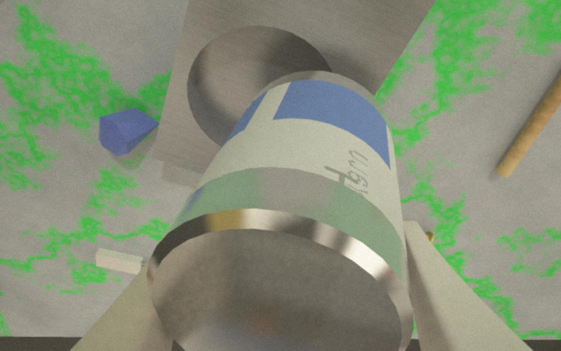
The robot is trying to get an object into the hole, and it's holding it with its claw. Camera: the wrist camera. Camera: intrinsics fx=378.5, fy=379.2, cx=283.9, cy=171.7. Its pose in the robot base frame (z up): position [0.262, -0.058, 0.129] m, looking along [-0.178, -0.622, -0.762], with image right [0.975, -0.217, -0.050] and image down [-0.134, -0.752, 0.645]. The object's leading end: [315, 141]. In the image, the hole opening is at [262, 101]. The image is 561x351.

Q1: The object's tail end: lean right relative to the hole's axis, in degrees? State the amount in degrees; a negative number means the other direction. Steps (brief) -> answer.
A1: Leading end at [315, 141]
50 mm back along its center line: [288, 254]
If it were straight, that would be at [318, 276]
The difference has a component of 32.5 px left
At about 4.72 px/mm, that's 32.5 / 4.72 = 6.9 mm
Its tail end leans asin(6.9 / 50) = 8° that way, so its leading end points right
So: -8
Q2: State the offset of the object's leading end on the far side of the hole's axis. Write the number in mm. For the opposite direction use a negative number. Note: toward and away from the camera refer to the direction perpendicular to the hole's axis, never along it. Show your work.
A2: Leading end at [315, 141], hole at [262, 101]
Gap along the axis ≈ 9.9 mm
Pushed straight in, it lands at [314, 124]
Its miss has a component of 18.2 px to the far side
Scale that way ≈ 2.61 px/mm
Offset = 18.2 / 2.61 = 7.0 mm
So: 7.0
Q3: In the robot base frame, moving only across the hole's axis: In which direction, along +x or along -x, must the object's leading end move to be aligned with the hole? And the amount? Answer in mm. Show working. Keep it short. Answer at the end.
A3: Move right ≈ -18.0 mm, along [0.96, -0.28, 0.00]
Move to the far side ≈ -7.0 mm, along [-0.28, -0.96, 0.00]
x: -18.0 × 0.96 + -7.0 × -0.28 = -15.3 mm
So: 15.3 mm -x
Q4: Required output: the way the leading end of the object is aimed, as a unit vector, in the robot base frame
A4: [0.10, -0.15, -0.98]
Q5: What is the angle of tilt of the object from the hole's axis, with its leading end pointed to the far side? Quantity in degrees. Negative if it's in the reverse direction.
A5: 7
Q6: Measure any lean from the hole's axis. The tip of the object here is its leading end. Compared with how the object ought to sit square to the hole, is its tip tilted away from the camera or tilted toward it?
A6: Away from the camera
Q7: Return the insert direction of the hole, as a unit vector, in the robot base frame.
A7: [0.00, 0.00, -1.00]
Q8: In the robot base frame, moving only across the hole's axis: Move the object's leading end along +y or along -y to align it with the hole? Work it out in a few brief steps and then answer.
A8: Move right ≈ -18.0 mm, along [0.96, -0.28, 0.00]
Move to the far side ≈ -7.0 mm, along [-0.28, -0.96, 0.00]
y: -18.0 × -0.28 + -7.0 × -0.96 = 11.8 mm
So: +y
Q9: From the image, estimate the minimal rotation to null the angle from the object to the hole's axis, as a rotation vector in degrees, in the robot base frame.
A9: [9, 6, 0]
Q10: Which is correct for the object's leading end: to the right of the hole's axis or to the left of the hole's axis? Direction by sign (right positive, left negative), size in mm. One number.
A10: 18.0
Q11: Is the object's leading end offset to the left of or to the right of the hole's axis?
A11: Right
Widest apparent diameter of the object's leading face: 136 px
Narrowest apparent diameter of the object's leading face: 119 px
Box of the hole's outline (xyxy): [187, 25, 337, 160]
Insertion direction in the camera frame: [0.05, -0.65, 0.76]
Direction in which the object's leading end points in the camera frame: [0.18, -0.53, 0.83]
